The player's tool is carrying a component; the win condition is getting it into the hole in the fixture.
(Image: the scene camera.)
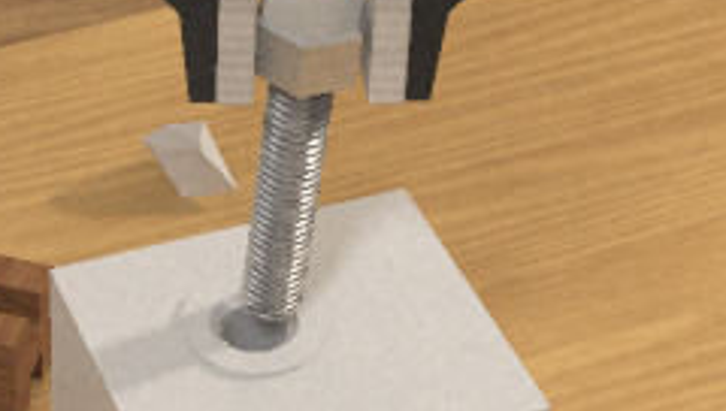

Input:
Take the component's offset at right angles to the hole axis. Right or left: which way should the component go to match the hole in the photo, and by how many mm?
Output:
Left, 3 mm
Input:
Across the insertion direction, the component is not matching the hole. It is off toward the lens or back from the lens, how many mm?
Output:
Back from the lens, 4 mm.
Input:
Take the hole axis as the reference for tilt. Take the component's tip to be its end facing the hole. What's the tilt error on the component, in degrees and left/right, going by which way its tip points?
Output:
3° left
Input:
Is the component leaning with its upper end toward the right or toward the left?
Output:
Its upper end is leaning toward the right.
